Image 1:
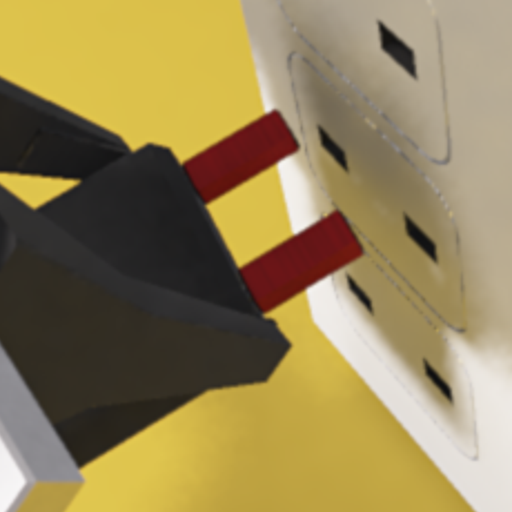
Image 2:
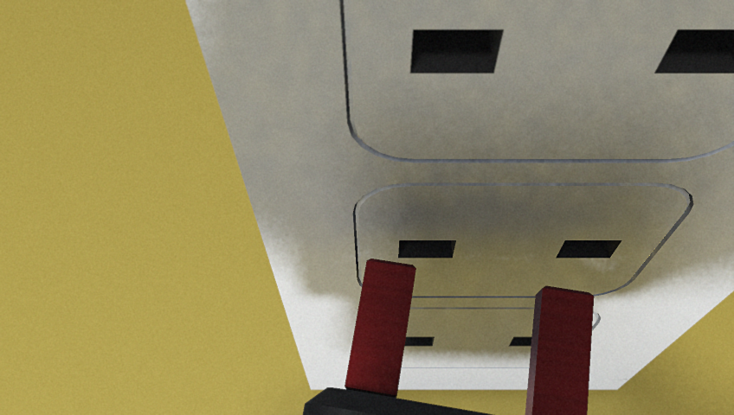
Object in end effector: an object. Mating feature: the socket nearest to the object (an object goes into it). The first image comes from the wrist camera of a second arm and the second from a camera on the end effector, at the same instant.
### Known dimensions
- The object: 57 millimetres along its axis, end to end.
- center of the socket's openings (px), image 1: (375, 192)
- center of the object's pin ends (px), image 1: (320, 177)
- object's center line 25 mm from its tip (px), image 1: (167, 268)
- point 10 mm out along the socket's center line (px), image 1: (318, 227)
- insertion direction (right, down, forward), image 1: [0.80, -0.47, 0.39]
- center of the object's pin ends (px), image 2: (477, 277)
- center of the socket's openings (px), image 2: (507, 249)
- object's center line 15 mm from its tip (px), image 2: (463, 398)
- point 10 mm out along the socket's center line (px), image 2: (515, 318)
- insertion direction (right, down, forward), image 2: [0.00, -0.86, 0.51]
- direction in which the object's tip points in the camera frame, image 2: [0.16, -0.93, 0.32]
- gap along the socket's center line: 6 mm
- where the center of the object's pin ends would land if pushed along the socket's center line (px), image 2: (473, 238)
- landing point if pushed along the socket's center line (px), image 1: (353, 157)
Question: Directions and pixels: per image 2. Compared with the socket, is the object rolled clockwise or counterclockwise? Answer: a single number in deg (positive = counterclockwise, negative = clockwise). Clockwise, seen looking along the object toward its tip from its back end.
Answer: 0
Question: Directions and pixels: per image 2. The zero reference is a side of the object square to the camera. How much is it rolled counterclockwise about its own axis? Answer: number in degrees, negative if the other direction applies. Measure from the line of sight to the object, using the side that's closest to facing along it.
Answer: -6
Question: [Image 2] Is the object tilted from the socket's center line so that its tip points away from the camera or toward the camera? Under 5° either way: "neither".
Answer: toward
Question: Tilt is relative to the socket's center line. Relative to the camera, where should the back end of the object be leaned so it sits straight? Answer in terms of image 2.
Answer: Toward the camera
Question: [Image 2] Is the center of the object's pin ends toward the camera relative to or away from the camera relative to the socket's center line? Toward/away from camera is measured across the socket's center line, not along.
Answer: toward
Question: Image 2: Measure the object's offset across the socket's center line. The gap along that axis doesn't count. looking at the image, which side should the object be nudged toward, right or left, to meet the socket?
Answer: right
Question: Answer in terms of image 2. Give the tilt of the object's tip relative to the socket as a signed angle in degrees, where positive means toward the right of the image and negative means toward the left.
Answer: +11°
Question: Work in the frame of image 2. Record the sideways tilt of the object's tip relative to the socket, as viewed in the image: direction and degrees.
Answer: Right, 11°
